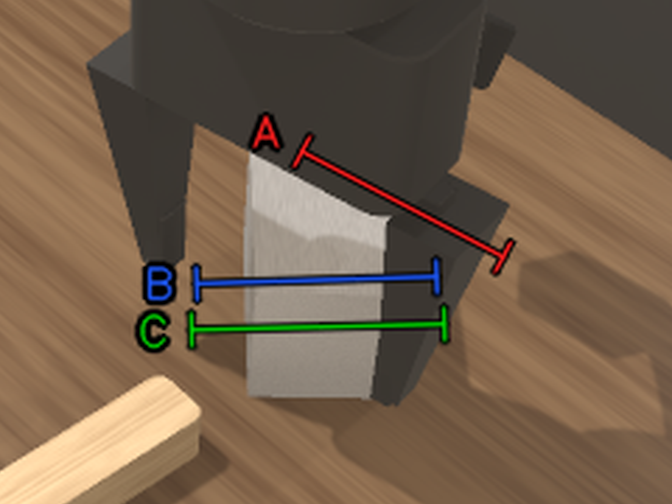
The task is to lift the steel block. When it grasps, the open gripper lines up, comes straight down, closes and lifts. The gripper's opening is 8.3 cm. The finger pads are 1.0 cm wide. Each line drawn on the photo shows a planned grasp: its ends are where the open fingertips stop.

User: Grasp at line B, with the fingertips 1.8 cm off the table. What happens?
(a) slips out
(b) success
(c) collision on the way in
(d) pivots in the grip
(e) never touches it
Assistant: b
